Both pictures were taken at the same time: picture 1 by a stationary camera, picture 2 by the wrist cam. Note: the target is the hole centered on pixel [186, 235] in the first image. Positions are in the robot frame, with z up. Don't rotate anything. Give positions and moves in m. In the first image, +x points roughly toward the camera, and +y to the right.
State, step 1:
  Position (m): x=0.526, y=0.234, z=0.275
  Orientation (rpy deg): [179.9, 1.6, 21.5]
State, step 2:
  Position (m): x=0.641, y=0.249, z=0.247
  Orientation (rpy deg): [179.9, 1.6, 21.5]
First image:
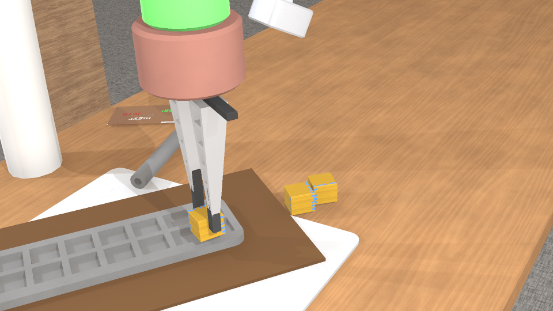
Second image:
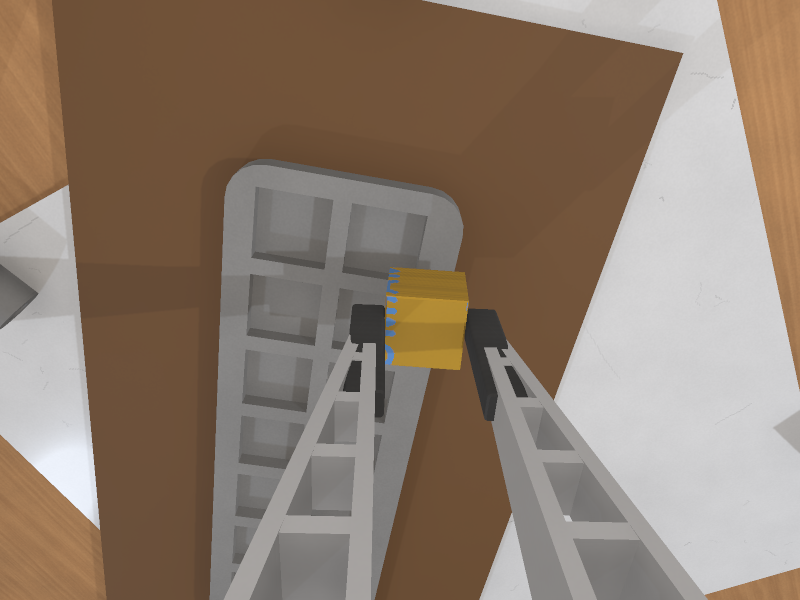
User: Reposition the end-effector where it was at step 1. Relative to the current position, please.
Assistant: x=-0.115, y=-0.015, z=0.028

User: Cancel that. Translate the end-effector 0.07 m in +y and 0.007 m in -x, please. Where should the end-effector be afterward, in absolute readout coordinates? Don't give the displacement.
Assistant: x=0.634, y=0.319, z=0.247
